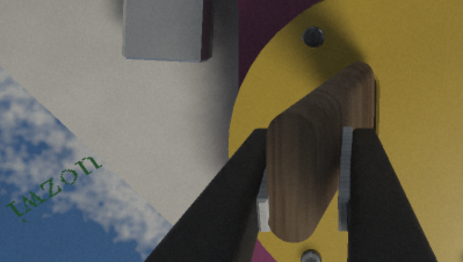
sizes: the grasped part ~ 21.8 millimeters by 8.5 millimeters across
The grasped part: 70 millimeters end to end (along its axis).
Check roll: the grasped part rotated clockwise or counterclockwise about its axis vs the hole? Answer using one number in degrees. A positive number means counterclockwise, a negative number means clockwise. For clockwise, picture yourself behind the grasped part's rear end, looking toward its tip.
1

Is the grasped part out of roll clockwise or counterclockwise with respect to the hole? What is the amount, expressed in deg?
counterclockwise, 1°

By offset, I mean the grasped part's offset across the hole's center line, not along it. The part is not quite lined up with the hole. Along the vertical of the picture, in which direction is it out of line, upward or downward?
Upward

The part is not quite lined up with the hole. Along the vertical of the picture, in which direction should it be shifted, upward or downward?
Downward

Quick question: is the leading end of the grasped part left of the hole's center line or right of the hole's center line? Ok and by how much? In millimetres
right, 0.3 mm

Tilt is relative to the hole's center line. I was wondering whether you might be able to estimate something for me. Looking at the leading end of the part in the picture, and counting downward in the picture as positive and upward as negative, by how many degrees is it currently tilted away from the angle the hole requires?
+3°

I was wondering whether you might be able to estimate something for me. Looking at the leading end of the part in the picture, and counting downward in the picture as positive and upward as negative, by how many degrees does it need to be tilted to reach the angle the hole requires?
-3°
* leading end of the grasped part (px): (359, 99)
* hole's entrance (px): (358, 109)
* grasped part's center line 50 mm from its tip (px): (319, 145)
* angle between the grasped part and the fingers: 19°
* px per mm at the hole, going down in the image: 3.3

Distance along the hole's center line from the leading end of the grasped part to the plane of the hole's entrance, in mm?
Unclear when looking along the axis: roughly 0 to 14 mm. A look from the side would settle it.
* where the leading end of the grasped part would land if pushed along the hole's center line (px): (359, 95)
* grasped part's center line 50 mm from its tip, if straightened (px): (356, 159)
